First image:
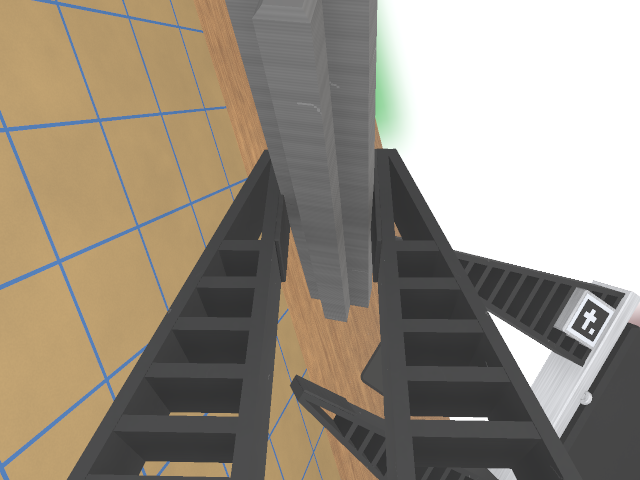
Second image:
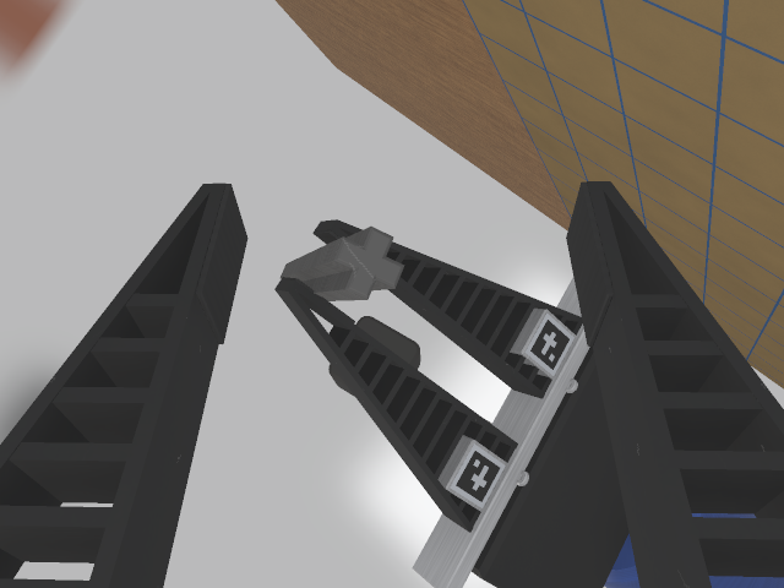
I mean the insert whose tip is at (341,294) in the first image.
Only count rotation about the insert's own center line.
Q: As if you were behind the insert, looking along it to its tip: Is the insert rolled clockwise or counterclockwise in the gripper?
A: clockwise

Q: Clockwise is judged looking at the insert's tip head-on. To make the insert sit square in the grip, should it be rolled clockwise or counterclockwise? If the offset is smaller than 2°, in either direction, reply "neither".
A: clockwise

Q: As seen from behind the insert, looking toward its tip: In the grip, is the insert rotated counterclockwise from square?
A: no

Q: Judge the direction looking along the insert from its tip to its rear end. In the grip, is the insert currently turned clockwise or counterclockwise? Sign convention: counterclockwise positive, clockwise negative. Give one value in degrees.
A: 11
